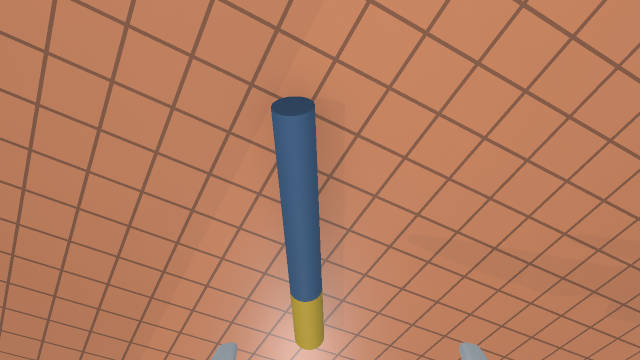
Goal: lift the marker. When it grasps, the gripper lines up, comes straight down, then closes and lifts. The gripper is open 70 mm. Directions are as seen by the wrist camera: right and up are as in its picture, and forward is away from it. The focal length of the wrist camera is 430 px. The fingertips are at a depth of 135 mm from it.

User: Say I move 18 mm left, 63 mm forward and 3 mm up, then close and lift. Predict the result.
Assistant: The fingers miss it, and close on air.

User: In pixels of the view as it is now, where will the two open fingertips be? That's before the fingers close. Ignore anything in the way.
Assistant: (223, 287) and (376, 287)

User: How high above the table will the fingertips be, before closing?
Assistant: 19 mm

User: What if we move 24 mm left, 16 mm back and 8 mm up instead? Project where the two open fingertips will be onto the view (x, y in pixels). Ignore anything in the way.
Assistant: (139, 338) and (392, 338)

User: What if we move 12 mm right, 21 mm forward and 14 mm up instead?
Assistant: (281, 285) and (473, 285)
